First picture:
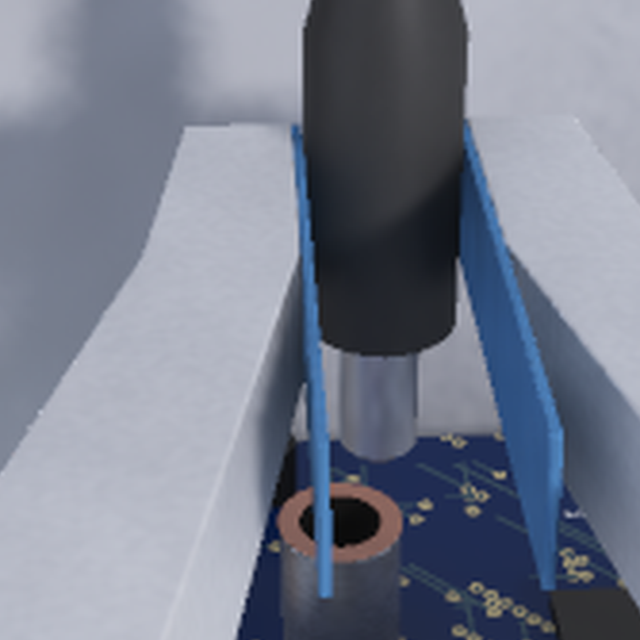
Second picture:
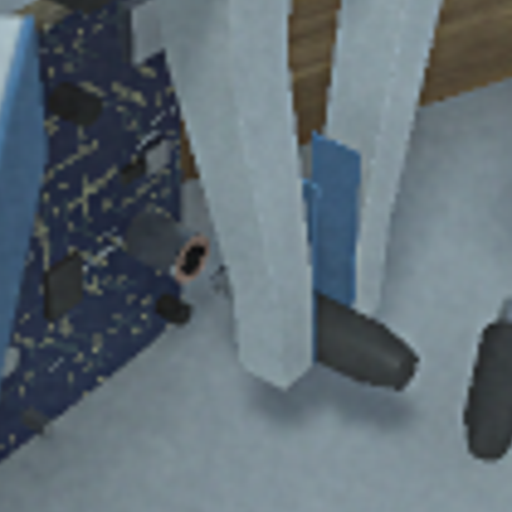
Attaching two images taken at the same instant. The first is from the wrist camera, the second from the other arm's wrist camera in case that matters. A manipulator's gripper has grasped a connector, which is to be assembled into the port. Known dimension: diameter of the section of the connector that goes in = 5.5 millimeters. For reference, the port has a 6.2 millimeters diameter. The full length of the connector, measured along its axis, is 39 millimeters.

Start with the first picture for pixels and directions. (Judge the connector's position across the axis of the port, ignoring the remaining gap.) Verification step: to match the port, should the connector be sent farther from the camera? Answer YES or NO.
YES
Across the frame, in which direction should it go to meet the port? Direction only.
left
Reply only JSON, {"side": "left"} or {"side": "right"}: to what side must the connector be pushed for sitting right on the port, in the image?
{"side": "left"}
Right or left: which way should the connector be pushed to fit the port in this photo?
It should be pushed to the left.
